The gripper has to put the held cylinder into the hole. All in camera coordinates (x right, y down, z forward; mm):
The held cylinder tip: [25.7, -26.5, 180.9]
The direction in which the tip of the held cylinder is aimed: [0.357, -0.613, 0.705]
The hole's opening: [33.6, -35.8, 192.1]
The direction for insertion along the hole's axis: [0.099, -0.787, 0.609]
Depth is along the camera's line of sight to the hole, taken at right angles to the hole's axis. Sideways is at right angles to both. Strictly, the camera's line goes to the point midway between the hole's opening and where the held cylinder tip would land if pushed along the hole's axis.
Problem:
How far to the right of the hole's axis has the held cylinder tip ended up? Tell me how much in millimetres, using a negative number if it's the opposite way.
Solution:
-6.0
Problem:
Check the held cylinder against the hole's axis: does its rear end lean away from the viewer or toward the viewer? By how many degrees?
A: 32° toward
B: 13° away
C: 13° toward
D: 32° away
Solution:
C
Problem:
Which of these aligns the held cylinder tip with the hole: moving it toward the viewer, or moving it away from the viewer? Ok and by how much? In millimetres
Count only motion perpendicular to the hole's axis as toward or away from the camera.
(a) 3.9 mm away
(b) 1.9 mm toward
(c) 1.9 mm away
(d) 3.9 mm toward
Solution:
a
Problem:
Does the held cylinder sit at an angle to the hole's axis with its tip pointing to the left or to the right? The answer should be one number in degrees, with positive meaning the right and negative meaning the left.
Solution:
+14
